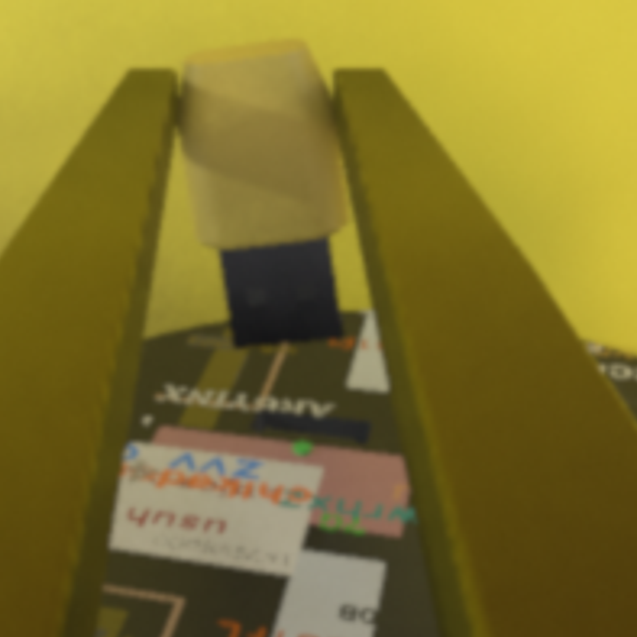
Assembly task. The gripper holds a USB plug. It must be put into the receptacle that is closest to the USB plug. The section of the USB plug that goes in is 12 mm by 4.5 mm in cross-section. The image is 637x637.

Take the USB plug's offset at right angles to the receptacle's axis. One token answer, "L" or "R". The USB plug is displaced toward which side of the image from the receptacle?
L
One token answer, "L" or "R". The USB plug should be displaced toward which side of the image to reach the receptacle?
R
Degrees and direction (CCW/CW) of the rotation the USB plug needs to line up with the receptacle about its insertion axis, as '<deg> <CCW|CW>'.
11 CW
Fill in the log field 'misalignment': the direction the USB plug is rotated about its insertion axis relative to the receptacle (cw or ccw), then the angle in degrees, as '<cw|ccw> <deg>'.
ccw 11
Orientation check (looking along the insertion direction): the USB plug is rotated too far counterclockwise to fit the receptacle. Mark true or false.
True
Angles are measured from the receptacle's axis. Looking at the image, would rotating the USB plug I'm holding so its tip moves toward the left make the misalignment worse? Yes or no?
No
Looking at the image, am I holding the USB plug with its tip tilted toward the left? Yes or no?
No
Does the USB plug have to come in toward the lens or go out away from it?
in
